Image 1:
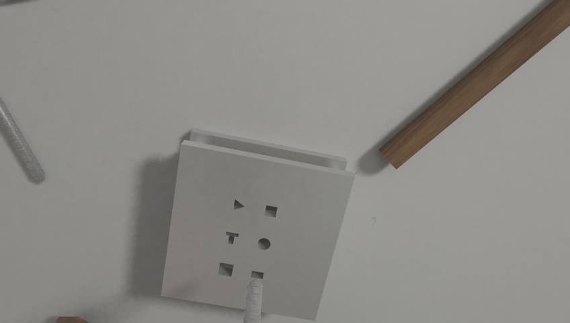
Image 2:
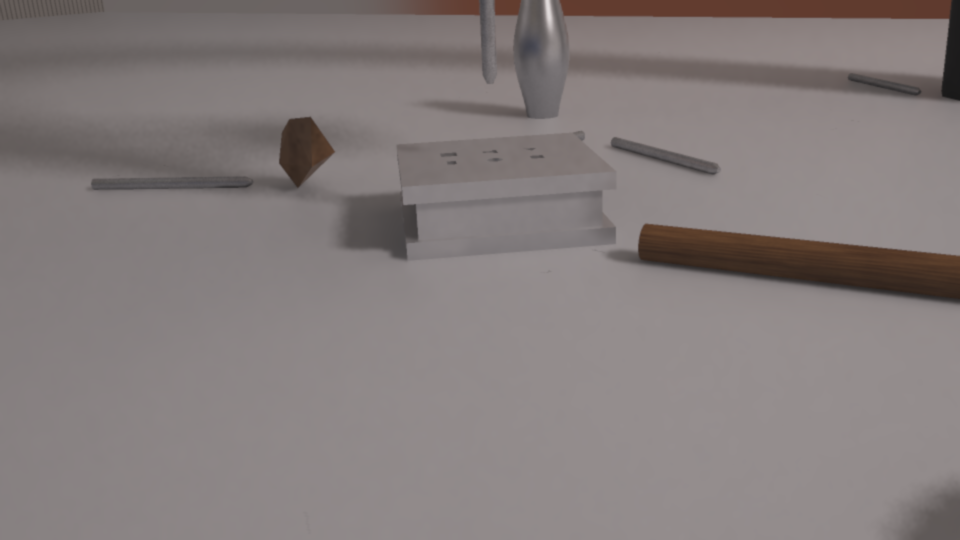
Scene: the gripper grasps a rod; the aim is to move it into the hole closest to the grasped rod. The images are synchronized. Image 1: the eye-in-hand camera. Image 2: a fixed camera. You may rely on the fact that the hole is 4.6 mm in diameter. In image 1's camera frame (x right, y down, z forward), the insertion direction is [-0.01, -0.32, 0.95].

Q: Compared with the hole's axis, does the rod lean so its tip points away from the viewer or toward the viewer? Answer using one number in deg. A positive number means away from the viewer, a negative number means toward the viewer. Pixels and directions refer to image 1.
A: 0
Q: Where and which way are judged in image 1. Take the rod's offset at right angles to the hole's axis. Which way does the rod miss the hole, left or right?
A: left
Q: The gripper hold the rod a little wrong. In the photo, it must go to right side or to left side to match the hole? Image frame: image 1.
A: Right side
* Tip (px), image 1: [255, 281]
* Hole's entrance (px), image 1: [263, 244]
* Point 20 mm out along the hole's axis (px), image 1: [261, 277]
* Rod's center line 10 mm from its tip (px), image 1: [253, 302]
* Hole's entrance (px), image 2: [494, 159]
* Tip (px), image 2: [490, 83]
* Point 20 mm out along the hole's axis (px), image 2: [491, 92]
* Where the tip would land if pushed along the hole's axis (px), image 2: [493, 158]
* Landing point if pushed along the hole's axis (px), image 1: [258, 243]
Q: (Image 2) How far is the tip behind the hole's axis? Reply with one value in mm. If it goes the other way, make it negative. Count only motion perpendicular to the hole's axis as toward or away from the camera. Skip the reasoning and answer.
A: 2
